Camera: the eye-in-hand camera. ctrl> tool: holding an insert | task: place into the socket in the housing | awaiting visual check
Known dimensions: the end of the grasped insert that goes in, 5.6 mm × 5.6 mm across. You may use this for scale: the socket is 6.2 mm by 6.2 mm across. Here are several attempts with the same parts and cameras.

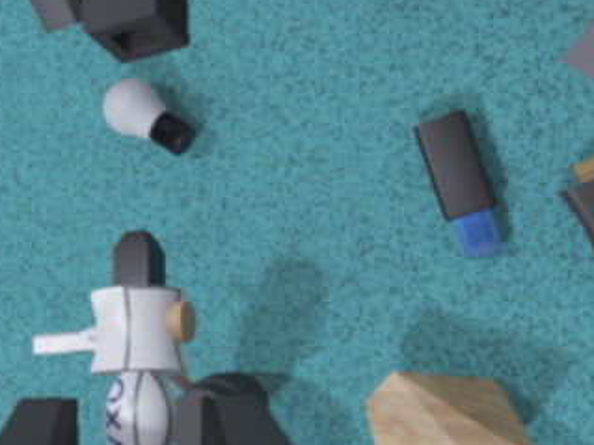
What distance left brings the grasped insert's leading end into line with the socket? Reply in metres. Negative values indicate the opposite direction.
-0.0002

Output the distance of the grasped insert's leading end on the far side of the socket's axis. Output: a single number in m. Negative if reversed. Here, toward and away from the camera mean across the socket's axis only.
+0.0001

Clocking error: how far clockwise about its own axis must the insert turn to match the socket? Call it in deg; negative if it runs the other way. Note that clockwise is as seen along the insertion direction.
0

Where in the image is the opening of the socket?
(137, 40)

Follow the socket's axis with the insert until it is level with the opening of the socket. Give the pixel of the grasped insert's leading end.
(135, 41)

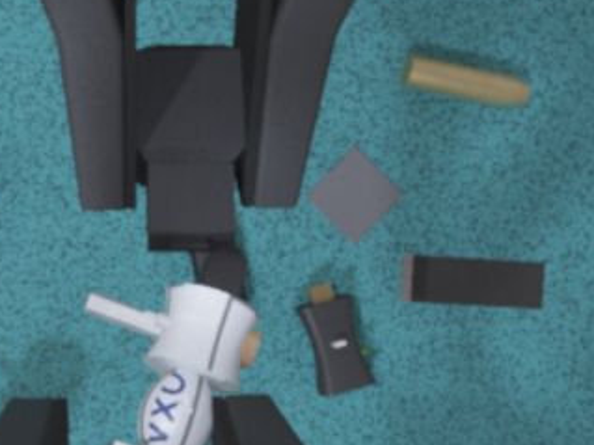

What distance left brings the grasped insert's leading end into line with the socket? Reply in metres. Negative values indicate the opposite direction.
+0.0056

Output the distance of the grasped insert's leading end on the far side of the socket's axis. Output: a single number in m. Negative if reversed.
+0.0013

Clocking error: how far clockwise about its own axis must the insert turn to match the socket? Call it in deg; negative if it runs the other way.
-7

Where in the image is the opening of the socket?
(189, 243)

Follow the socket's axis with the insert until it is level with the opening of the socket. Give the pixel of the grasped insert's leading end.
(229, 243)

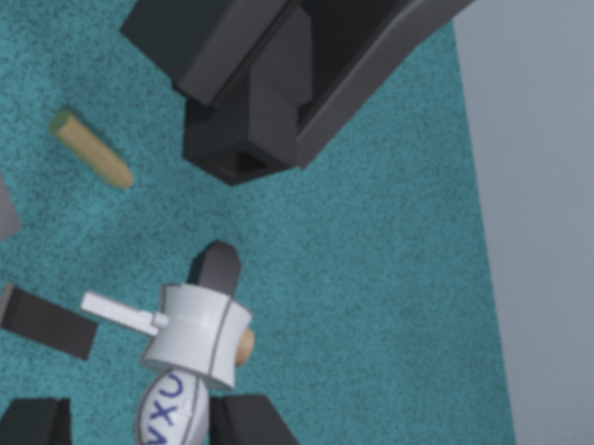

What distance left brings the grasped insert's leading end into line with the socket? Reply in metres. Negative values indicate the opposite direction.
-0.0020

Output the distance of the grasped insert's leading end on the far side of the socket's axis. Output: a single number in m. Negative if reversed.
+0.0015

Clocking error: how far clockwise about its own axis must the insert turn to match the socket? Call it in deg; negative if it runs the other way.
+29

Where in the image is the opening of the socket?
(239, 164)

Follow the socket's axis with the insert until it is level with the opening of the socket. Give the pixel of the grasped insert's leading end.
(224, 169)

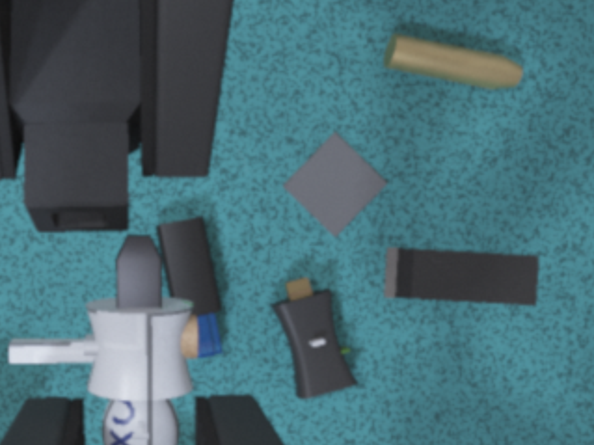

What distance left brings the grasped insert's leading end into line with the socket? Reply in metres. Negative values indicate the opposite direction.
+0.0071

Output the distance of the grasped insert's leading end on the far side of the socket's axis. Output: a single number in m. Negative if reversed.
+0.0049

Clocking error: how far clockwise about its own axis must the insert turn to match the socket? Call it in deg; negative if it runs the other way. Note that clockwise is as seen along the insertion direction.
+1

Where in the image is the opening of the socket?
(79, 220)

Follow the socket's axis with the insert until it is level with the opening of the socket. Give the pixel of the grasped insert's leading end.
(138, 230)
